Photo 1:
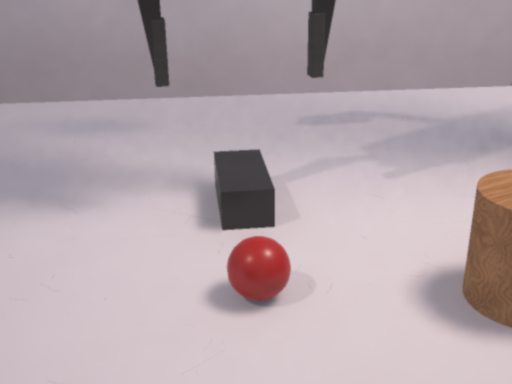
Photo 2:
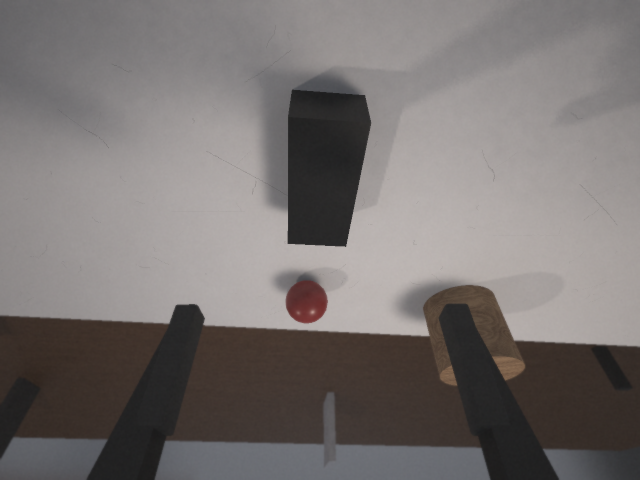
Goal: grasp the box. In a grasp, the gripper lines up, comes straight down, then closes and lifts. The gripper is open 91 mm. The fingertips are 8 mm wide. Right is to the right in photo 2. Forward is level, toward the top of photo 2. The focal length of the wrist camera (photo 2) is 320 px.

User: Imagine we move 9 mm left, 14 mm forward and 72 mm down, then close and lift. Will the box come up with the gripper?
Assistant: Yes.
